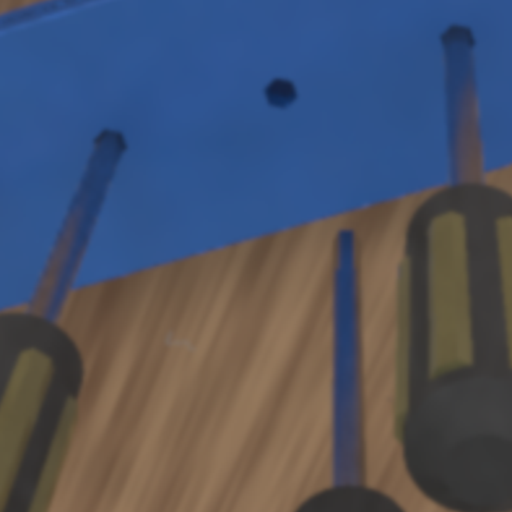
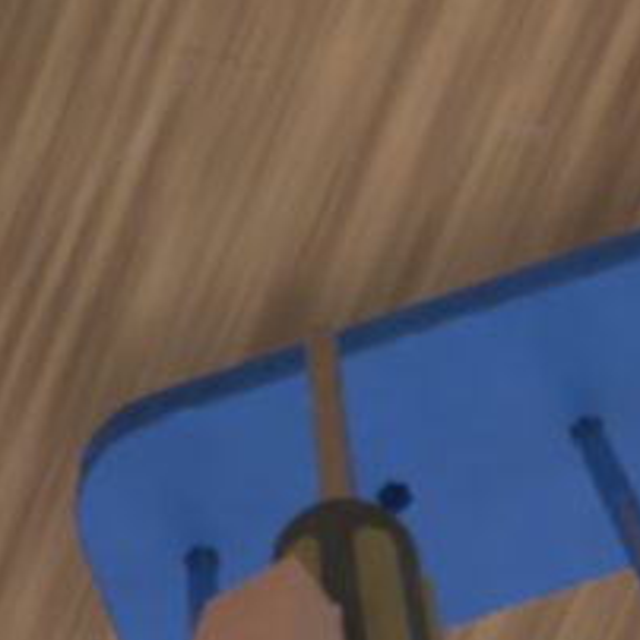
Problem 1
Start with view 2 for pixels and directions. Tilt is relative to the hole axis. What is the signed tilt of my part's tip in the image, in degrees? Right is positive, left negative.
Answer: 2°

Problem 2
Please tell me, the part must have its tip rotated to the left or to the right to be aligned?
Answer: To the left.

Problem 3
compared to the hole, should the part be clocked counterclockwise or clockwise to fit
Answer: clockwise

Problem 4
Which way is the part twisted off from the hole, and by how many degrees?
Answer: Counterclockwise, 14°

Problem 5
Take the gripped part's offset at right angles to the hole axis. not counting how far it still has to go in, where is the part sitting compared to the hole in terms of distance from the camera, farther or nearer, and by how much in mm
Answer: nearer, 21.0 mm

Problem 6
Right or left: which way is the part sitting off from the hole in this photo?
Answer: left

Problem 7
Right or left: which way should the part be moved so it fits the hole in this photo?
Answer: right

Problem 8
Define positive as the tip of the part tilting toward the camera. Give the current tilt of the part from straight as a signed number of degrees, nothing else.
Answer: -3

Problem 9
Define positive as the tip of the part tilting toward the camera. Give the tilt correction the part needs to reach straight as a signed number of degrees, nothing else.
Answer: 3

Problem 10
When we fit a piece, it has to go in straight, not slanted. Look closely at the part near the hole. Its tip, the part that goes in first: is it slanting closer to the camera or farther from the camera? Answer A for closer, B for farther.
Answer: B
